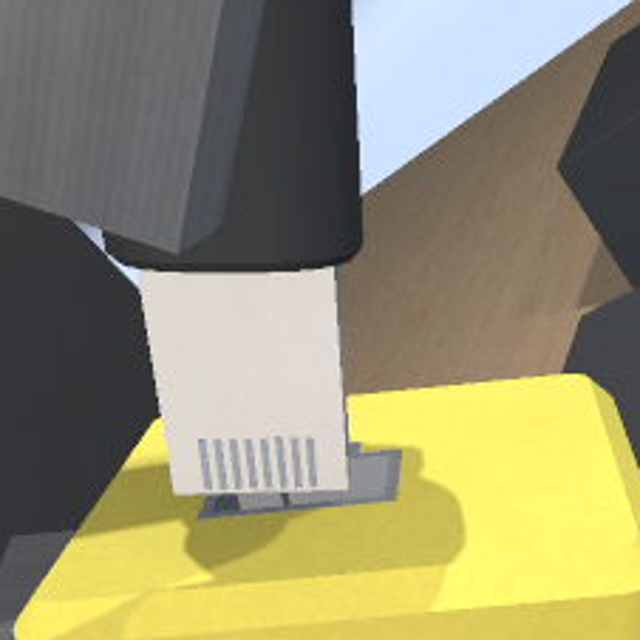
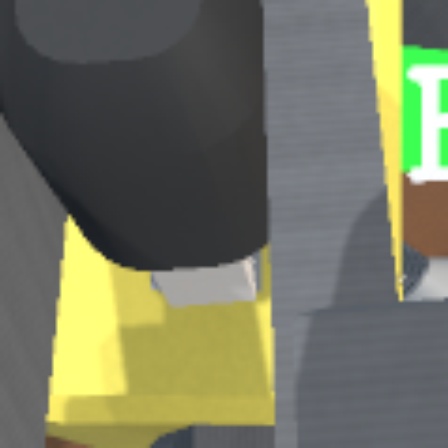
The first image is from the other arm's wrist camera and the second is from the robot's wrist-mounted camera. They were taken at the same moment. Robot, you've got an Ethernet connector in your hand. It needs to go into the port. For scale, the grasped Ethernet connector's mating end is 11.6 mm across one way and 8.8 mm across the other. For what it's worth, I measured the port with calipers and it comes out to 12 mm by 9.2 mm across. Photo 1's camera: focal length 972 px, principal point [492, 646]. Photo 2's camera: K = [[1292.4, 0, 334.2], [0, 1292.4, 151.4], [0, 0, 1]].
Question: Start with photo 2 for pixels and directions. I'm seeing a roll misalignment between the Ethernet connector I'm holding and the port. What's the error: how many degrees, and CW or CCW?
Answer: 4.6° CCW

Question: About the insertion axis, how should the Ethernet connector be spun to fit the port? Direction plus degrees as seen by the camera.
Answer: CW 4.6°

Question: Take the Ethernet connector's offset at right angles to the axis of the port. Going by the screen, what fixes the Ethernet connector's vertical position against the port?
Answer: Bring it higher

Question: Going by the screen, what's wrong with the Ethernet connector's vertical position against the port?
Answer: It's low

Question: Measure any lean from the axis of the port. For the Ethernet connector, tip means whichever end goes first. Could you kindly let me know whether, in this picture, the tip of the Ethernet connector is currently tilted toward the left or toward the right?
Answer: The tip is tilted toward the right.

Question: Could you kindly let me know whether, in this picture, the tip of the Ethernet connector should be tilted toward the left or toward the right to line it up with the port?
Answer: The tip should be tilted toward the left.

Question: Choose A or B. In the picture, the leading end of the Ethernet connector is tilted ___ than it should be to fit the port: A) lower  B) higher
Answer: A

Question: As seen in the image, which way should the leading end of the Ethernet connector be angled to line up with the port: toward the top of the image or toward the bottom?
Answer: top
